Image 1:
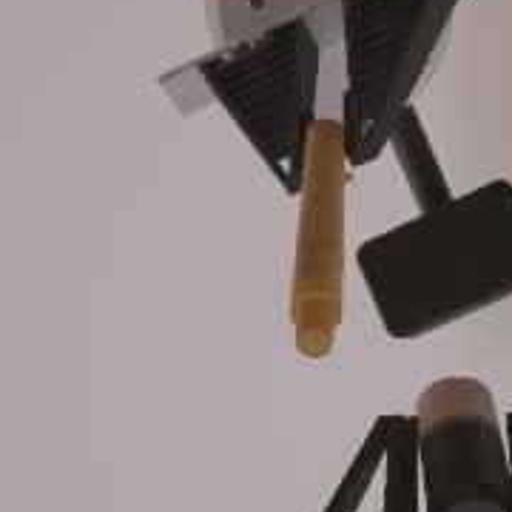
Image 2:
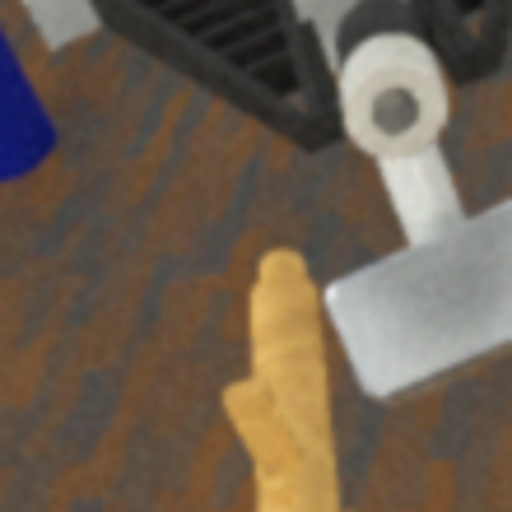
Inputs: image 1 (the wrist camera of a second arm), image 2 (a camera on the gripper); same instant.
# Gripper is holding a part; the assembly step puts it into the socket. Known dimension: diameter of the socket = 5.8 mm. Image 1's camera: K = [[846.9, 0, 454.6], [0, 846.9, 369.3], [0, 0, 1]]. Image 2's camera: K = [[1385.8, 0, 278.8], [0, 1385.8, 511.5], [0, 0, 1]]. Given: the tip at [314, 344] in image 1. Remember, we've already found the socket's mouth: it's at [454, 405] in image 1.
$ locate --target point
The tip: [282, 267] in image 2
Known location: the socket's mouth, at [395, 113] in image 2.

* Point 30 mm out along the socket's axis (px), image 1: [437, 297]
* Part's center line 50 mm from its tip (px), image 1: [323, 185]
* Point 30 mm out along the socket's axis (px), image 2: [419, 236]
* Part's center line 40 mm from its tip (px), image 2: [295, 460]
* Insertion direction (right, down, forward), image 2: [-0.02, -0.64, 0.77]
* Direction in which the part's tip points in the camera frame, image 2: [-0.03, -0.64, 0.77]
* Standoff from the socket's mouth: 1.6 mm
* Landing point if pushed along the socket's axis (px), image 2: [282, 261]
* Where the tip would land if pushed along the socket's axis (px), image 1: [313, 350]

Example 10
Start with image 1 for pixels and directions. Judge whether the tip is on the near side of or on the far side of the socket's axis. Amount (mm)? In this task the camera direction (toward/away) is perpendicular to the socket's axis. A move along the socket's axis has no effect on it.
Near side, 12.5 mm

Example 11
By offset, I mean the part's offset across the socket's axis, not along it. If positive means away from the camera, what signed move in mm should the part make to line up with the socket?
+12.5 mm

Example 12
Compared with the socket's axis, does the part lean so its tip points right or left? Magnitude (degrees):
Left, 1°

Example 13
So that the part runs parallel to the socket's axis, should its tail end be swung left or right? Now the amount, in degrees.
Left, 1°

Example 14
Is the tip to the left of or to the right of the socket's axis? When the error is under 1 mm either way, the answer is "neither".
Left

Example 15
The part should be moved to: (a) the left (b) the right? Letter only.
b

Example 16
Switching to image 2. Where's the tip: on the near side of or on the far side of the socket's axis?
Far side
